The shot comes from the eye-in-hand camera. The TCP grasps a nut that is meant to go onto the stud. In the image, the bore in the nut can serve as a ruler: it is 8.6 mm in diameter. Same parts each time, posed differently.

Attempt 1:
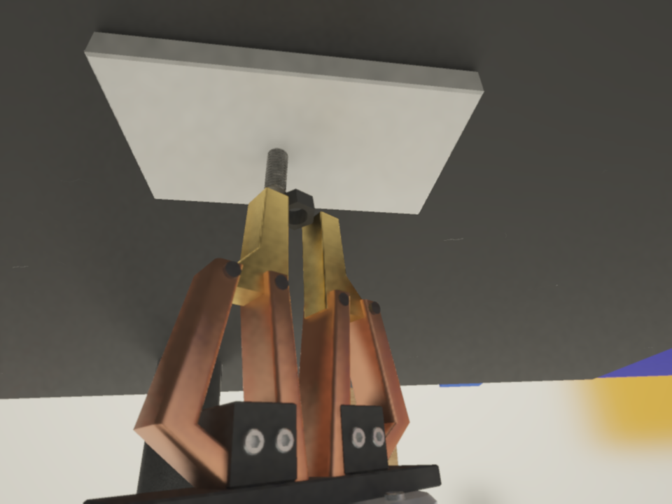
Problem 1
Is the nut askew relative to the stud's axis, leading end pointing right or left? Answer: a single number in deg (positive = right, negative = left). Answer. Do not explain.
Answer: -6.9
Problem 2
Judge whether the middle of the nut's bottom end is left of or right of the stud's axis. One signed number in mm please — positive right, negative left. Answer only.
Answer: 7
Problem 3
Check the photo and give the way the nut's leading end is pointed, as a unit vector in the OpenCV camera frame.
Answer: [-0.15, -0.81, 0.57]
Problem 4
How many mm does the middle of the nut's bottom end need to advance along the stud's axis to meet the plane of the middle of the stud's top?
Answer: 1 mm

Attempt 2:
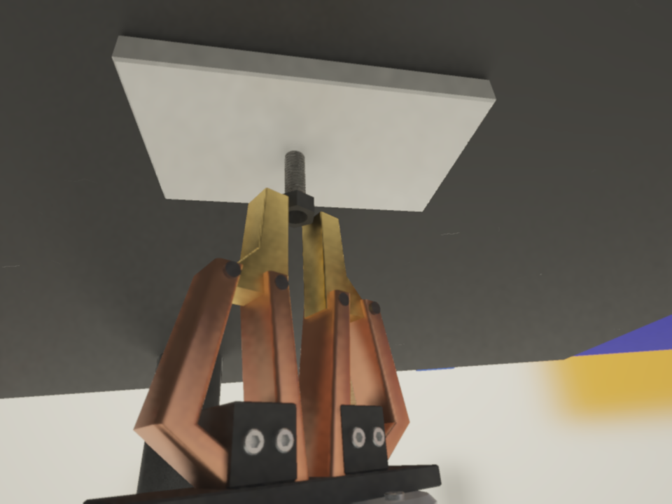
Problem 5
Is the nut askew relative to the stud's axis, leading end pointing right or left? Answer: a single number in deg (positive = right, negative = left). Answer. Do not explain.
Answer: 0.0
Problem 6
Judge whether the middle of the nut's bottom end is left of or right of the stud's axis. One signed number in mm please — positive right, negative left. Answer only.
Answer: 0
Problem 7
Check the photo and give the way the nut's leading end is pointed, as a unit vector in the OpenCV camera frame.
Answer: [-0.06, -0.89, 0.45]
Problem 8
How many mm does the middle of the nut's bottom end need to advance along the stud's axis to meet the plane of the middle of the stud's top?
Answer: 3 mm

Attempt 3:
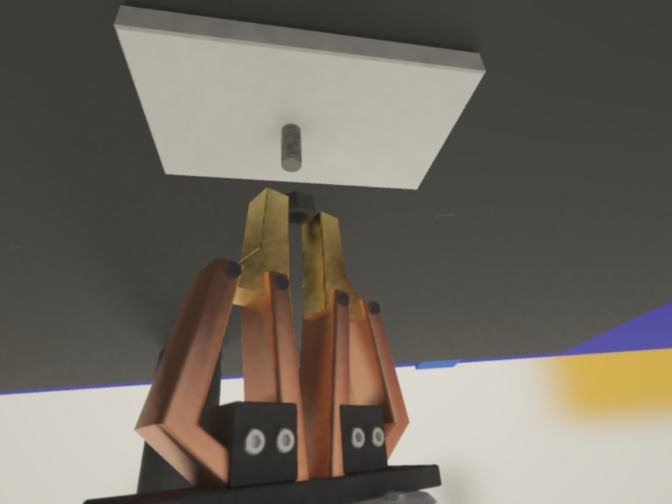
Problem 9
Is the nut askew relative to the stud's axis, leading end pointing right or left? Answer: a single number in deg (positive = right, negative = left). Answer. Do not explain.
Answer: -6.7
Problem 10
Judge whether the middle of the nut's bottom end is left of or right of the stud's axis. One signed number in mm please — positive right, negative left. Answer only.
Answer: 1
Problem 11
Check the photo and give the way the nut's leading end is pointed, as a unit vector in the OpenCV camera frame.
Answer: [-0.17, -0.92, 0.35]
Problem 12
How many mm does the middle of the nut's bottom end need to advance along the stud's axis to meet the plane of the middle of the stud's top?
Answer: 15 mm

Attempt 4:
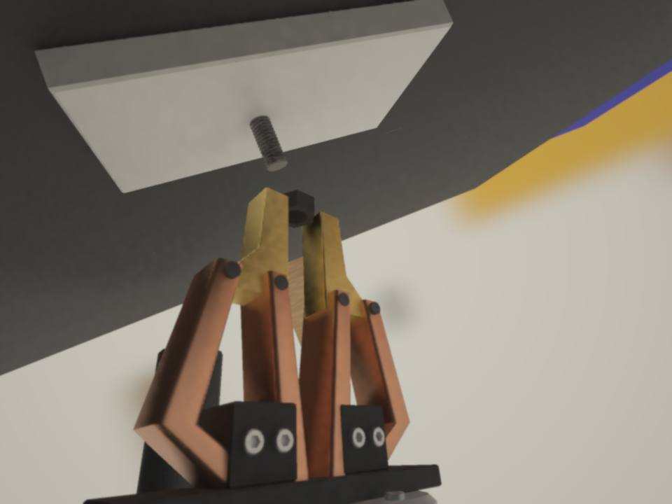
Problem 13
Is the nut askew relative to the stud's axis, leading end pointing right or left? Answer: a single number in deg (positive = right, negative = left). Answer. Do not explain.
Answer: 17.4
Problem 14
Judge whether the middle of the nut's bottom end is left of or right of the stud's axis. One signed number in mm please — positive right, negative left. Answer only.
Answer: 1
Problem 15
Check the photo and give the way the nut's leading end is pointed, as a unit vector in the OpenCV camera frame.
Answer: [-0.06, -0.89, 0.45]
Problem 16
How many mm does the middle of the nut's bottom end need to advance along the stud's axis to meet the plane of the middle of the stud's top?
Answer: 14 mm
